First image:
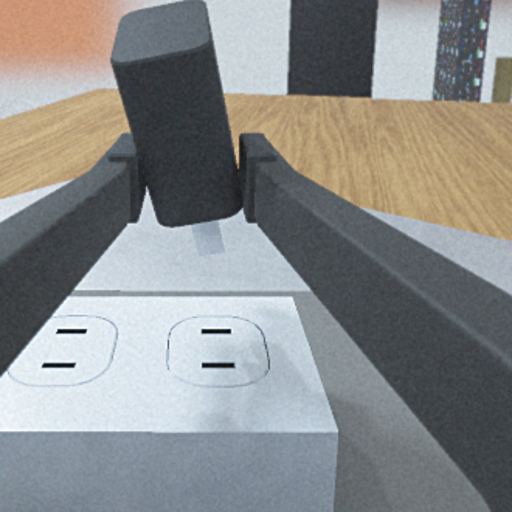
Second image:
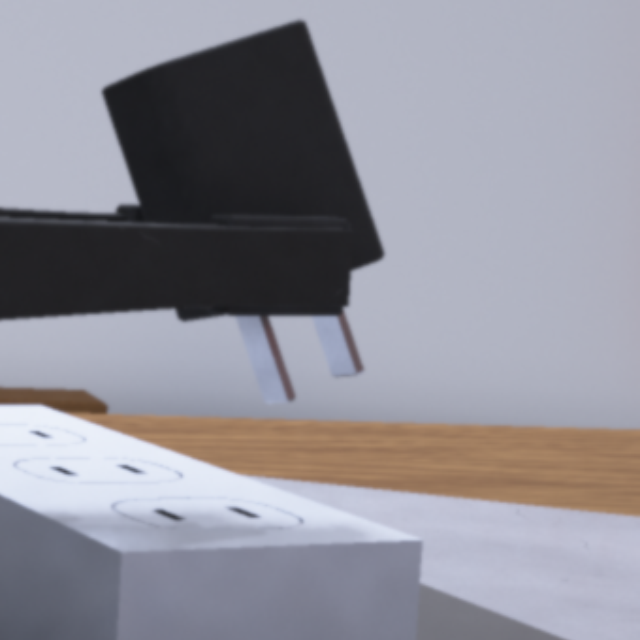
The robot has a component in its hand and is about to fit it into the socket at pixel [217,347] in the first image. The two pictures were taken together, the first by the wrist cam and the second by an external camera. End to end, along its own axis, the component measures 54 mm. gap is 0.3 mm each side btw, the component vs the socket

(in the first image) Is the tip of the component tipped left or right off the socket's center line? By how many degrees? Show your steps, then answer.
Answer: Tip at (210, 235)
50 mm back along its center line: (165, 45)
If it were straight, that would be at (212, 25)
The difference has a component of 43.3 px left
At about 4.75 px/mm, that's 43.3 / 4.75 = 9.1 mm
Its back end leans asin(9.1 / 50) = 10° that way, so its tip points right
So: Right, 10 degrees
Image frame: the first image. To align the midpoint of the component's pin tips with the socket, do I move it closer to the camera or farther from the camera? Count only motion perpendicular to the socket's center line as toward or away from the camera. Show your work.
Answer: The first image: tip at (210, 235), socket at (217, 347)
The second image: tip at (315, 388), socket at (206, 513)
Let g be the gap along the axis, d the offset away from the first image's camera, and s the offset to the right in the first image
s ≈ -1.7 mm
In the first image it looks 25.4 mm out along the axis: 0.84 g + 0.54 d = 25.4
In the second image it looks 14.9 mm across the axis (right is positive): 0.86 d + 0.51 s = 14.9
Solving: g = 18.5 mm, d = 18.3 mm
So: Closer
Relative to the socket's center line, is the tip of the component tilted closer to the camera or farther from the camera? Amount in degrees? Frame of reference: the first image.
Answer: Farther, 19 degrees
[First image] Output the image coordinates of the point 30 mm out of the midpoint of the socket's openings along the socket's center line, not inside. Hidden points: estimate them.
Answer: (218, 217)
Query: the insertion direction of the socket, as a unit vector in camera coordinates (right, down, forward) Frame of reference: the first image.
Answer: [0.00, 0.98, 0.22]
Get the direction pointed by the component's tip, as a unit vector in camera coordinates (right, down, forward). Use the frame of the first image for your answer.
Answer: [0.19, 0.84, 0.51]
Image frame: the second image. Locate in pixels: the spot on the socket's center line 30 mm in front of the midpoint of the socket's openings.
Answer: (217, 313)
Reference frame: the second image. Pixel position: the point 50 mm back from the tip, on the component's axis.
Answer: (209, 77)
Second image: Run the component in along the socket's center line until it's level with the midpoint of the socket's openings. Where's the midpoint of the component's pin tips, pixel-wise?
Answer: (307, 508)
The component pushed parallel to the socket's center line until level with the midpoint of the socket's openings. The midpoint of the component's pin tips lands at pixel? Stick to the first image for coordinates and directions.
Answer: (210, 305)
